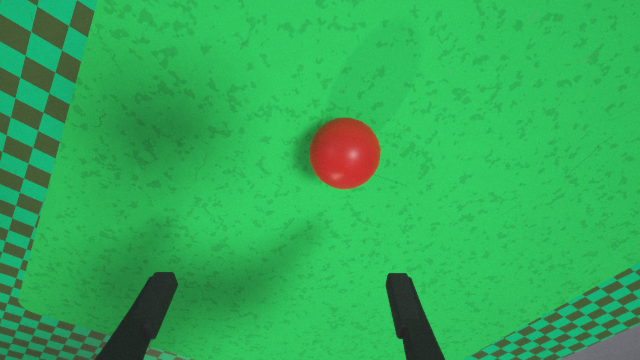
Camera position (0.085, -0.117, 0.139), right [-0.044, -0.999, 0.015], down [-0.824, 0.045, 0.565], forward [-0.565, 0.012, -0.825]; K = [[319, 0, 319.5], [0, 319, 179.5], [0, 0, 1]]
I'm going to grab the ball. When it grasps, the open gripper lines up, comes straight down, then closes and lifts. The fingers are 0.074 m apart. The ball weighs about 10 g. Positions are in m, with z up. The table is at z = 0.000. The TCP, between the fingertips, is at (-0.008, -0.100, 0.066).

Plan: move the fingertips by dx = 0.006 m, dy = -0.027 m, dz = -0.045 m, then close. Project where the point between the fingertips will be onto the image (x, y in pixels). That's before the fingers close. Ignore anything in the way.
(347, 186)

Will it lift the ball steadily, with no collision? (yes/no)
no

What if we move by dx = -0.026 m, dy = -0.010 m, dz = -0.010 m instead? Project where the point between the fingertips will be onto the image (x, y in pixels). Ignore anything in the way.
(314, 298)

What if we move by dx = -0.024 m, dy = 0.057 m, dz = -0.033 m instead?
(177, 259)

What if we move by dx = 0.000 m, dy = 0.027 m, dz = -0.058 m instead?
(238, 187)
